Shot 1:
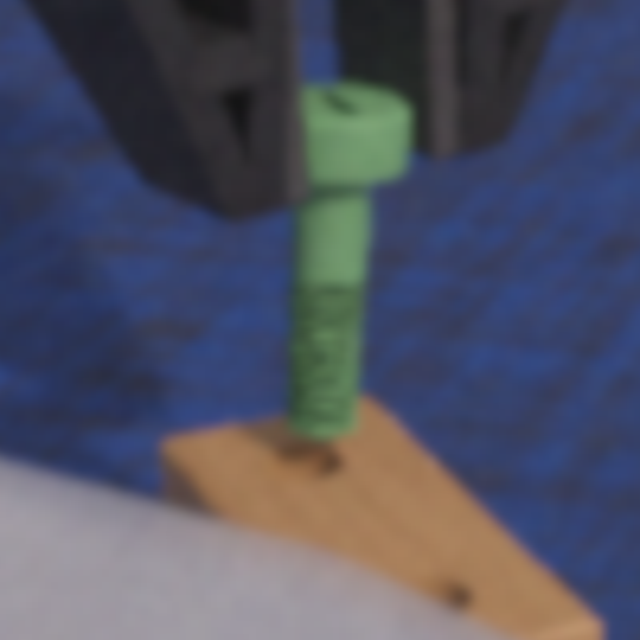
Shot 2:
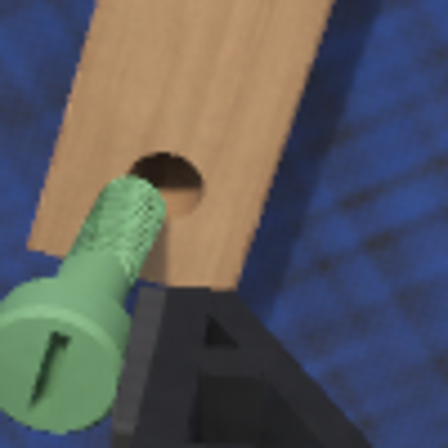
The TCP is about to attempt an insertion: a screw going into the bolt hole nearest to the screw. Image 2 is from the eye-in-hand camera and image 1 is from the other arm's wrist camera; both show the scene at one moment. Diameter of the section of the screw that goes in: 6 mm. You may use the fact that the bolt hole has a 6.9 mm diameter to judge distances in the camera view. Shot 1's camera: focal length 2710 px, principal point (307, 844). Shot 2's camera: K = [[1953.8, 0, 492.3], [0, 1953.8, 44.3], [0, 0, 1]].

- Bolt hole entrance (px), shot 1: (301, 463)
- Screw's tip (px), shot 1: (320, 425)
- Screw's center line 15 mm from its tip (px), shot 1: (329, 242)
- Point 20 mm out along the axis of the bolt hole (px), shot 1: (285, 223)
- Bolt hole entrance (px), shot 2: (164, 187)
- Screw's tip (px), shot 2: (132, 204)
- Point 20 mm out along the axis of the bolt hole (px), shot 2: (136, 313)
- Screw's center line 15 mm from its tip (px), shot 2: (86, 297)
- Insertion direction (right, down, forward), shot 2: [-0.04, -0.43, 0.90]
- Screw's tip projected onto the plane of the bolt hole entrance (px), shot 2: (135, 191)
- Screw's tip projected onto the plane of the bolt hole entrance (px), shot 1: (322, 452)

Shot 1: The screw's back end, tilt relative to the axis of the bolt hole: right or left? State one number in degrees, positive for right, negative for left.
6

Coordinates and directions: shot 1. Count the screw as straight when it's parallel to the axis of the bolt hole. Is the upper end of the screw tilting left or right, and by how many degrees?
Right, 6 degrees

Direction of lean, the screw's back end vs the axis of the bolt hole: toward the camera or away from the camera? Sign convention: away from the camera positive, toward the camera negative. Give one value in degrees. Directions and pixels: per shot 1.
4

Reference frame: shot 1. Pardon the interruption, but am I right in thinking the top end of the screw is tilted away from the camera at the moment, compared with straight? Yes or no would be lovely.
Yes
